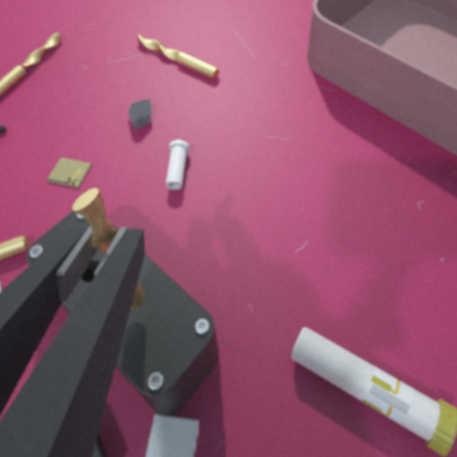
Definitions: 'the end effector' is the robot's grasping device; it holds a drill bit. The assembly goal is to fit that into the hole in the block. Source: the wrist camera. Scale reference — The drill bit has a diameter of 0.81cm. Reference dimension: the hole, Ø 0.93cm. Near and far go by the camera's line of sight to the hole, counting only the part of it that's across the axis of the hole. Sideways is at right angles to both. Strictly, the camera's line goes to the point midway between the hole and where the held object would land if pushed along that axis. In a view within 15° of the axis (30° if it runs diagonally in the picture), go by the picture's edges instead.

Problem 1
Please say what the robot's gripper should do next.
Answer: Shift the drill bit 8.5 mm to the left and 24.1 mm away from the viewer. Then push it straight in.
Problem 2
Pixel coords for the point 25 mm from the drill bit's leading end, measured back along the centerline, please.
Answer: [120, 271]
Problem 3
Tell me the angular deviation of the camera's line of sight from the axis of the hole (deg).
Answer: 29
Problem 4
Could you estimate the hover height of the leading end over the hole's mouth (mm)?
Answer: 7.4
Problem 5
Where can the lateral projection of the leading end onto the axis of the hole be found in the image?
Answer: [86, 263]
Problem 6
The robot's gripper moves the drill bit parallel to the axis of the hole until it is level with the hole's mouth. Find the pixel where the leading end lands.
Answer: [137, 306]
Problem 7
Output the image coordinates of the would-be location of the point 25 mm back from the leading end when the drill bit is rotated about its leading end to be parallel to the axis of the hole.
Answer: [120, 271]
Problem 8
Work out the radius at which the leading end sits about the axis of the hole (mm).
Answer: 25.6
